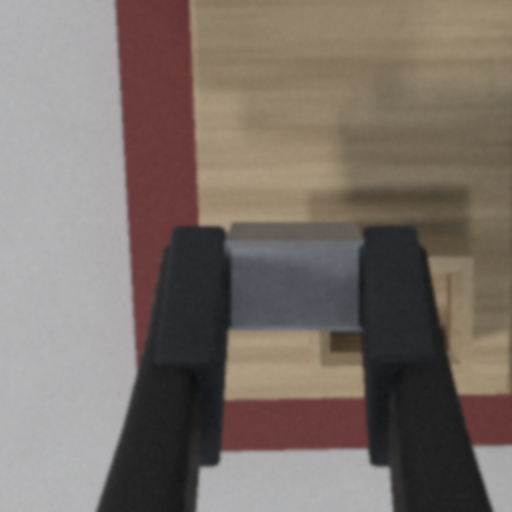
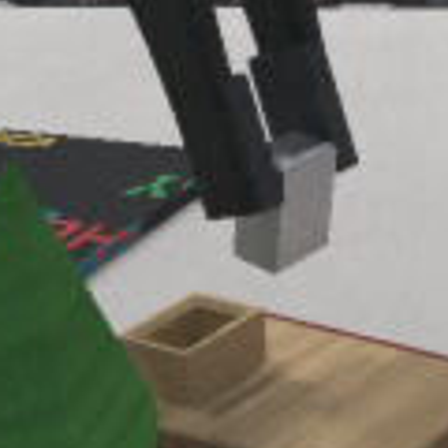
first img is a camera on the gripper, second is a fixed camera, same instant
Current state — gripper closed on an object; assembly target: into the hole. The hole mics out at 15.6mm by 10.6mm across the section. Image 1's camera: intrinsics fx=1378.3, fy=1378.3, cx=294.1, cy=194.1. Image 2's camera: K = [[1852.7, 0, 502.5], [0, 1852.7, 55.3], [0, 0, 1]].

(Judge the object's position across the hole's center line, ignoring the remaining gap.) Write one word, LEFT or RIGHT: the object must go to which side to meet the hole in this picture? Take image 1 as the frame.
RIGHT
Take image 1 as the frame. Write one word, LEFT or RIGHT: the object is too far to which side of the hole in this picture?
LEFT
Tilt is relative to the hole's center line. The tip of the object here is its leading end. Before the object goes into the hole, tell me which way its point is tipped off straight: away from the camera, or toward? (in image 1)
Away
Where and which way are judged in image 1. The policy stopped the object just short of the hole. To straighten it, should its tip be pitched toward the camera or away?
Its tip should be pitched toward the camera.
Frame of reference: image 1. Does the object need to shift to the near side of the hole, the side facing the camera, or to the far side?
far
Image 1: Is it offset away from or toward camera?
Toward
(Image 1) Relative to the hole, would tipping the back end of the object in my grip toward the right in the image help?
No
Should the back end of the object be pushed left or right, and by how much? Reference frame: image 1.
Left, 1.5°
